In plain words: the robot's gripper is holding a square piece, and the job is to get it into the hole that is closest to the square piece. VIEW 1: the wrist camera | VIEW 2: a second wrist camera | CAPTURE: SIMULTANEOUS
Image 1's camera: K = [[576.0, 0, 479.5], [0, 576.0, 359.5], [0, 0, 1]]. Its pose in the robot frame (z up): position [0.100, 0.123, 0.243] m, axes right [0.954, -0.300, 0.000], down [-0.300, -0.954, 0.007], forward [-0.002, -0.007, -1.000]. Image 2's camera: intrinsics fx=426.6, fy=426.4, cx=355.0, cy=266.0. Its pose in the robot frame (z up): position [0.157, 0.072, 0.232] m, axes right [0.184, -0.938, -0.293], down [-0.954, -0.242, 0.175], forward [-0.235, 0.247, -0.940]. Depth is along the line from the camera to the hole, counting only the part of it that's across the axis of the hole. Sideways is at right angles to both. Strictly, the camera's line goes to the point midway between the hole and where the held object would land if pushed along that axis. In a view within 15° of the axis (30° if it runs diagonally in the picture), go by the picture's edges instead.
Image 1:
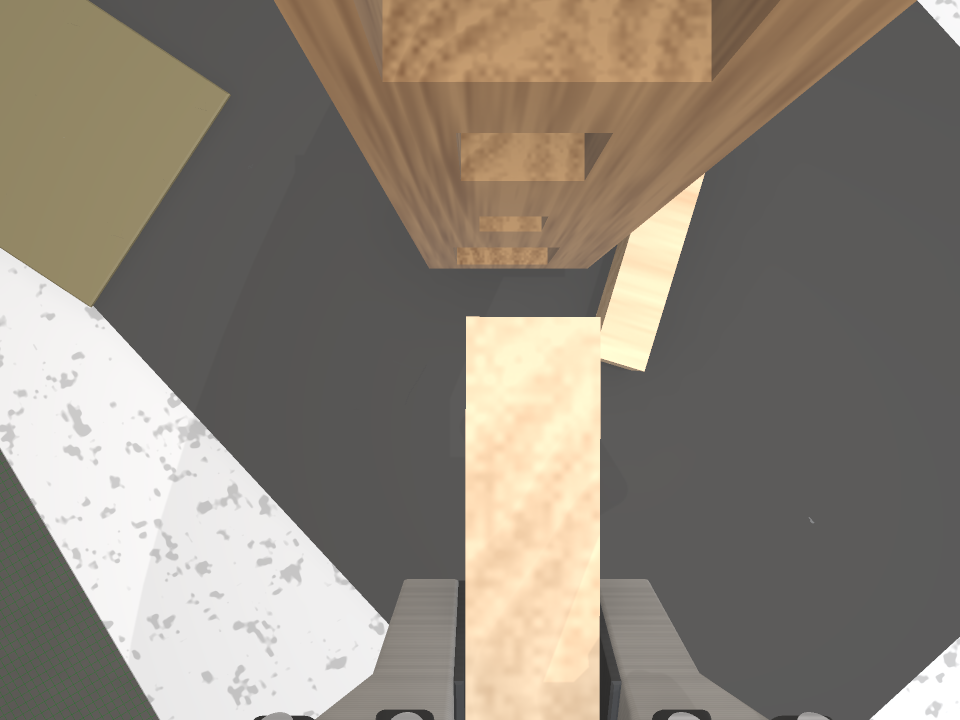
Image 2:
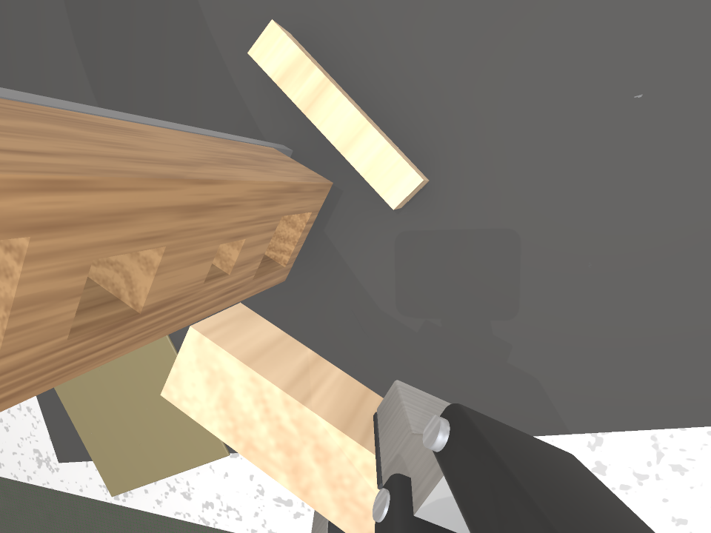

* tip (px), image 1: (527, 320)
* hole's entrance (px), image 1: (527, 159)
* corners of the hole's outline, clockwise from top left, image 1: (455, 133), (613, 133), (584, 180), (460, 180)
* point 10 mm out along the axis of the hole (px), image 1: (527, 223)
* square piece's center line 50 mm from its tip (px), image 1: (527, 631)
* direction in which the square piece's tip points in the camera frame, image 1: [0.00, -1.00, -0.01]
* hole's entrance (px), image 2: (119, 290)
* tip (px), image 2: (202, 345)
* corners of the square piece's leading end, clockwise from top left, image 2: (190, 326), (240, 302), (212, 361), (160, 395)
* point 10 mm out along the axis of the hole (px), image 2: (150, 312)
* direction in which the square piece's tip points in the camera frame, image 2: [-0.84, -0.52, 0.16]
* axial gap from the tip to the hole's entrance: 25 mm
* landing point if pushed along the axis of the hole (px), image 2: (122, 289)
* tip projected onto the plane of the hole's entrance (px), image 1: (527, 161)
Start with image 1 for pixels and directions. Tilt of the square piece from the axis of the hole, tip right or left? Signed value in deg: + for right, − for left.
0
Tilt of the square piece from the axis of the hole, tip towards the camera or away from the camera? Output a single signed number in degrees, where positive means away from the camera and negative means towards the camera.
0
